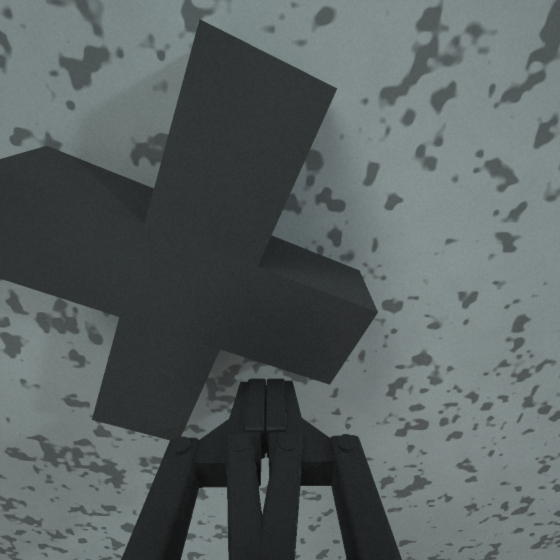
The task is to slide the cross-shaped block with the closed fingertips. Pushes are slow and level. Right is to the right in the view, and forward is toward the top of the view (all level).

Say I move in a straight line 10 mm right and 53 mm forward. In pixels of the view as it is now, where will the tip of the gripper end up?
(301, 242)

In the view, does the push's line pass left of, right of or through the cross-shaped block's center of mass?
Right of it

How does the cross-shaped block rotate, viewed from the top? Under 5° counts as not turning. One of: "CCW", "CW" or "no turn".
CCW

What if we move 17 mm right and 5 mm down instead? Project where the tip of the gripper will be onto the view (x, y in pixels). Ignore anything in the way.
(317, 381)

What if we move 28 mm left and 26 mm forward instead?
(169, 329)

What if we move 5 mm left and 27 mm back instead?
(255, 447)

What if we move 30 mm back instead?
(268, 452)

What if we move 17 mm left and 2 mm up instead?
(212, 398)

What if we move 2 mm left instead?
(261, 392)

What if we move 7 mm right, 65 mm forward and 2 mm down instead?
(291, 192)

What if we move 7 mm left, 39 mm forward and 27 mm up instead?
(227, 353)
